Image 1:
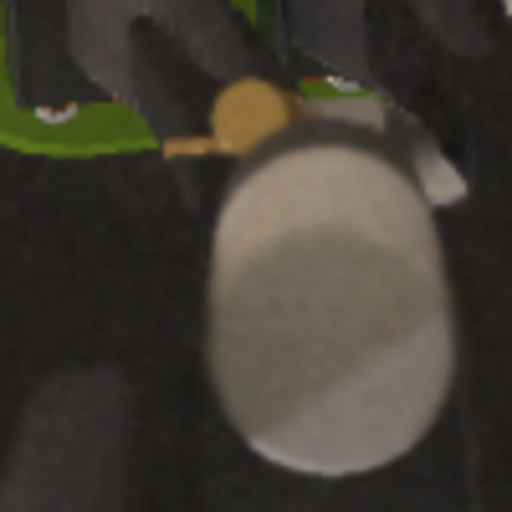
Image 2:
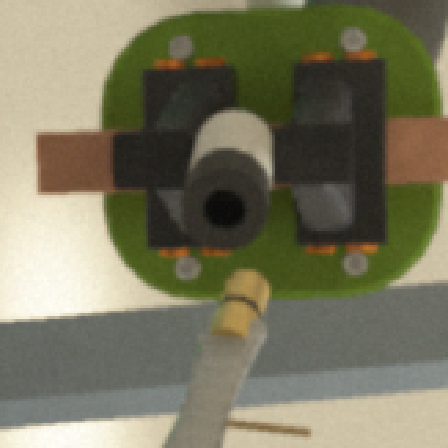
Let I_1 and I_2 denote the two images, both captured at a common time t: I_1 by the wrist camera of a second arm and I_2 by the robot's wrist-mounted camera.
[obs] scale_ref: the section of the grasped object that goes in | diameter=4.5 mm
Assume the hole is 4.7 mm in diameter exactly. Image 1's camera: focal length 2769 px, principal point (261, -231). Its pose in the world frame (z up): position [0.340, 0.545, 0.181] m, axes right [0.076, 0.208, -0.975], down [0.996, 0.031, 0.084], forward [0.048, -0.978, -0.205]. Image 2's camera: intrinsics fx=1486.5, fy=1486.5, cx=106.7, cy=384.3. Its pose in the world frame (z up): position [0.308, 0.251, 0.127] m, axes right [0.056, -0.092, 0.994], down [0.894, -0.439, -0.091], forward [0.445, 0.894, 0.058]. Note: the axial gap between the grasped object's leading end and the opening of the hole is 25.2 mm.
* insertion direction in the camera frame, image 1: [-0.01, 0.05, -1.00]
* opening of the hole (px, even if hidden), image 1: (325, 221)
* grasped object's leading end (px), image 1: (249, 118)
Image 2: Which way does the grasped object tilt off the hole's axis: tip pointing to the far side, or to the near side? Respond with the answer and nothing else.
near side
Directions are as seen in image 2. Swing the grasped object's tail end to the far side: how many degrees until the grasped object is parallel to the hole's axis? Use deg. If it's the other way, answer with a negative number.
-15
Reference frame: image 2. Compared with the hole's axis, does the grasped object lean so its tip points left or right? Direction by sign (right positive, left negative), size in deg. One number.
7
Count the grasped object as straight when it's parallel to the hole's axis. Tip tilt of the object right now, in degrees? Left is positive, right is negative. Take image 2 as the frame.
-7°
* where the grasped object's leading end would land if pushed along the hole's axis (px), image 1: (241, 208)
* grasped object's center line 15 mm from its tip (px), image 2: (215, 381)
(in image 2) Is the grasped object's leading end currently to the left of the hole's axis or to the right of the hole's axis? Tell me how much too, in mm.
4 mm right
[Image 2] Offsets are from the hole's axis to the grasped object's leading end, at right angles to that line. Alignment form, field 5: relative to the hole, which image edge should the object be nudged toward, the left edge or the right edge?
Left edge
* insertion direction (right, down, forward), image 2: [0.13, -0.45, 0.88]
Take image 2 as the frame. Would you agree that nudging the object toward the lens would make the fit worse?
Yes
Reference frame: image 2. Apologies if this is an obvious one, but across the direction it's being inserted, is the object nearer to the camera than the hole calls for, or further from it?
nearer
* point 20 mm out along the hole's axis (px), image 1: (321, 145)
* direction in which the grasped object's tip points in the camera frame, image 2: [0.27, -0.64, 0.72]
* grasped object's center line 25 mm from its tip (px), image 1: (324, 140)
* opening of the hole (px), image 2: (224, 210)
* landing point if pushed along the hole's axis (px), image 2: (258, 202)
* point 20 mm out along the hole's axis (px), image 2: (212, 275)
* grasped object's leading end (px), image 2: (248, 286)
